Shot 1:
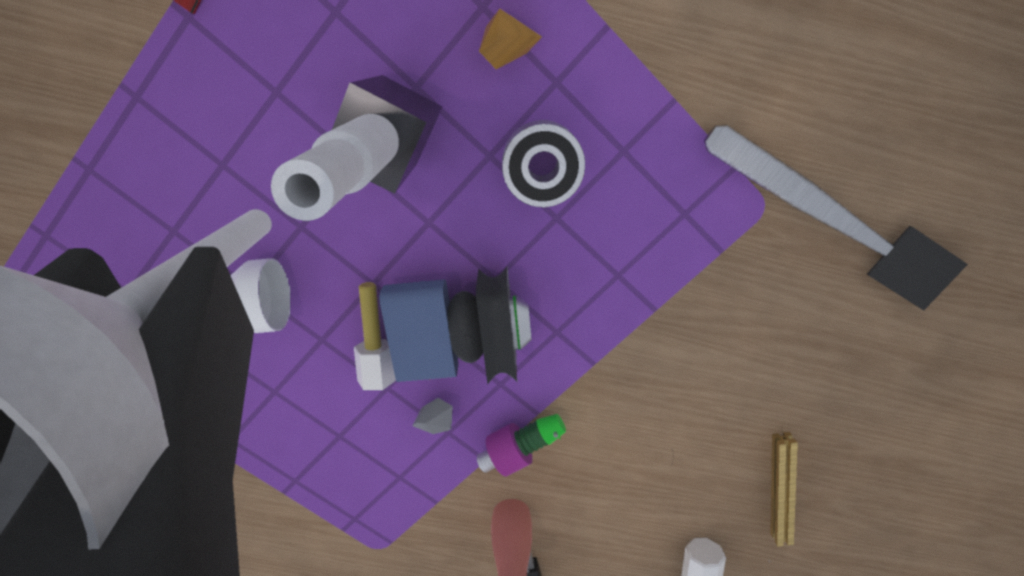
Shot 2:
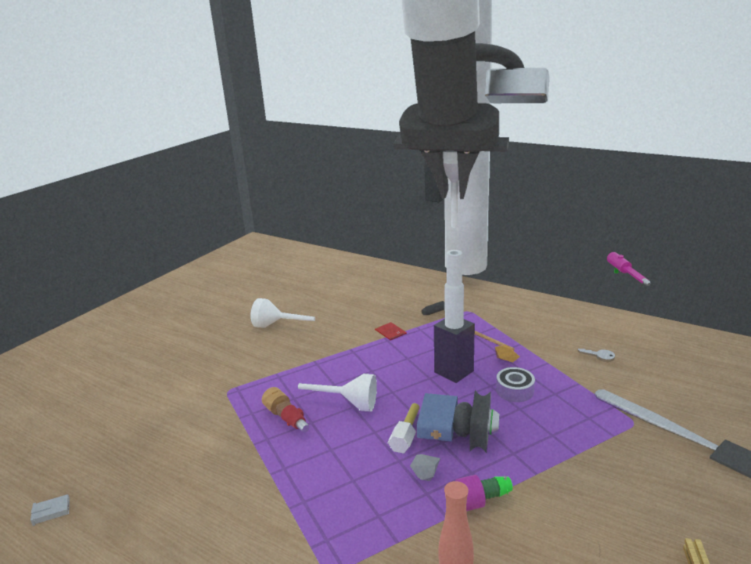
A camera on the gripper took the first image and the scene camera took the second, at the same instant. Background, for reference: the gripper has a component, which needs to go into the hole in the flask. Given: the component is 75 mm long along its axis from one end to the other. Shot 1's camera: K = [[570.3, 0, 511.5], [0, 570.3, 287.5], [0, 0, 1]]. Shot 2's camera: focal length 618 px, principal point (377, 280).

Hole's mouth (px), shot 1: (302, 190)
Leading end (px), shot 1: (257, 222)
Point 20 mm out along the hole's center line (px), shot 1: (270, 213)
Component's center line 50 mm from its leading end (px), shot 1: (82, 347)
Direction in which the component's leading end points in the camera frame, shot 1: [-0.01, -0.39, 0.92]
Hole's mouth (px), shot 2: (454, 252)
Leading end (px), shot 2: (454, 226)
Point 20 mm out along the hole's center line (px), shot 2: (454, 233)
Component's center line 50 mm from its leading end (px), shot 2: (454, 174)
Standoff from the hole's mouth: 26.5 mm
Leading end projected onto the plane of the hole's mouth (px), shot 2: (454, 252)
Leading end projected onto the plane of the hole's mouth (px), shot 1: (302, 190)
